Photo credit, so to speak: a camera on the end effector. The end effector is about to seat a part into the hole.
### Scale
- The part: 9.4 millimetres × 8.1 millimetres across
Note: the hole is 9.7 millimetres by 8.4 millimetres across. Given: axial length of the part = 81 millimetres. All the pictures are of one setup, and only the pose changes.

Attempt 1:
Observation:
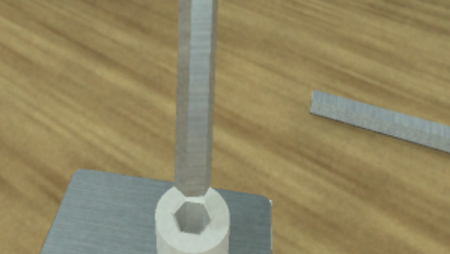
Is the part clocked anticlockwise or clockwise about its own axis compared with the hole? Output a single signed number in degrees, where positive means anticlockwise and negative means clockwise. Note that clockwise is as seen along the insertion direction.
17
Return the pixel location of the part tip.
(192, 187)
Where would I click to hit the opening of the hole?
(192, 215)
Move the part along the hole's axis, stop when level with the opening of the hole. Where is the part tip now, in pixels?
(192, 215)

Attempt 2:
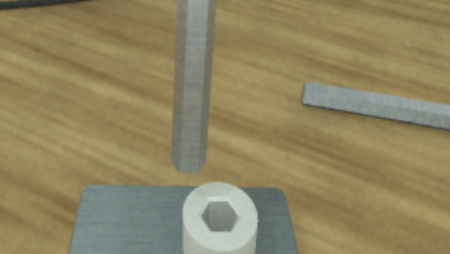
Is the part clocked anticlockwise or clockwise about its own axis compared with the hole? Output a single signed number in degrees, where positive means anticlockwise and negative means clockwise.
1
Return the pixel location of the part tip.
(188, 163)
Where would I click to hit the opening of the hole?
(219, 214)
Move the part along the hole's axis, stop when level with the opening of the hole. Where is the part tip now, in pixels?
(188, 186)

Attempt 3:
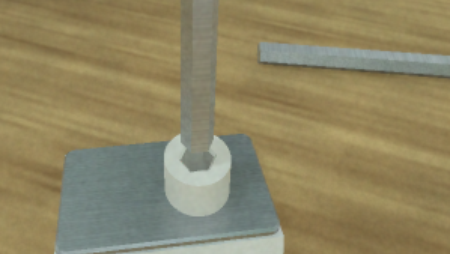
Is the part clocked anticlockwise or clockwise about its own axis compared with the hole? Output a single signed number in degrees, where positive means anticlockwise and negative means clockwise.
0
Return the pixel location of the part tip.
(197, 142)
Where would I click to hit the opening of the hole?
(197, 156)
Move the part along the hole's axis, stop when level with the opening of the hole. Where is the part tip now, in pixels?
(197, 156)

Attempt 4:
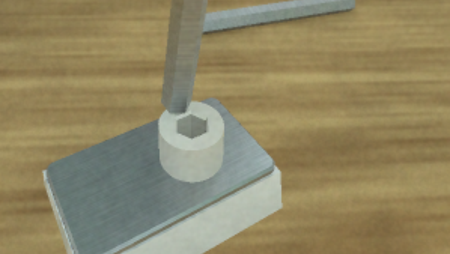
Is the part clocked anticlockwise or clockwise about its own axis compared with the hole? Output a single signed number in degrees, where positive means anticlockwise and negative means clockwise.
-23
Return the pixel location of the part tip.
(176, 102)
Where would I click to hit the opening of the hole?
(191, 124)
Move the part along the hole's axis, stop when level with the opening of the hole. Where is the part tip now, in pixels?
(176, 105)
